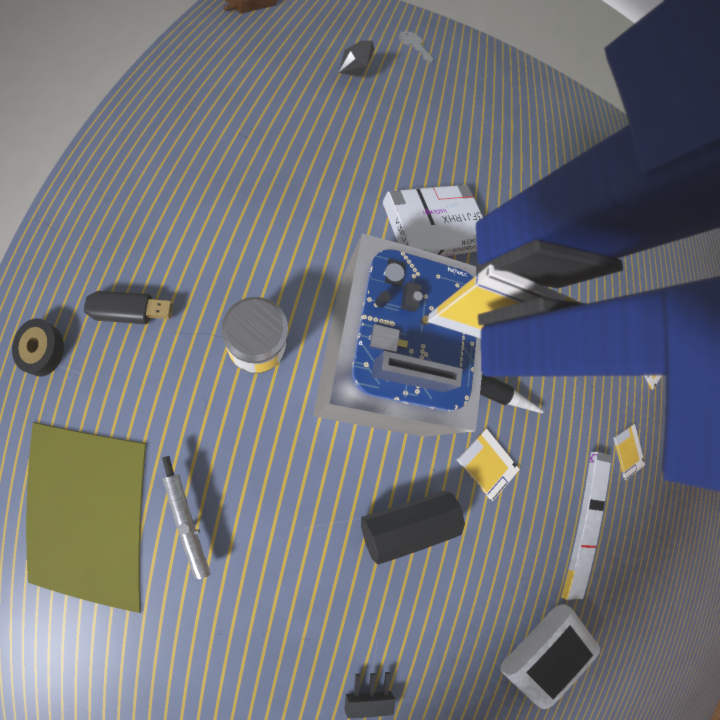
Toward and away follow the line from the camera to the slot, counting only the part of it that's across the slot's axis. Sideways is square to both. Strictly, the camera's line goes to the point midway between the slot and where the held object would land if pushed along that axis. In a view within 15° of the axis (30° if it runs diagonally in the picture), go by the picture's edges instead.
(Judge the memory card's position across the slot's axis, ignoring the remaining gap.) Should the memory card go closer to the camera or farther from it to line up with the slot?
Closer
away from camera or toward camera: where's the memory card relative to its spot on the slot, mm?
away from camera, 3 mm
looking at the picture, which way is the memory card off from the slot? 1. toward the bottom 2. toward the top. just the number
2
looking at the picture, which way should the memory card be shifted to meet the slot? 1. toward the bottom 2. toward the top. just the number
1
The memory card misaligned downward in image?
No
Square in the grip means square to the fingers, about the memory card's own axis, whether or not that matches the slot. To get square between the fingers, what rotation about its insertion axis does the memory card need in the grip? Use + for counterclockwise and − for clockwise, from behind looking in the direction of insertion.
14.5°
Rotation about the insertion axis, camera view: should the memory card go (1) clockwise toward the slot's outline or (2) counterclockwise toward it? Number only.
2
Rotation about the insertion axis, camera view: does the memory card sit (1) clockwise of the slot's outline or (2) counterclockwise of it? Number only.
1
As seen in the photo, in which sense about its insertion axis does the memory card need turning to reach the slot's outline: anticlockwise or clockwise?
anticlockwise
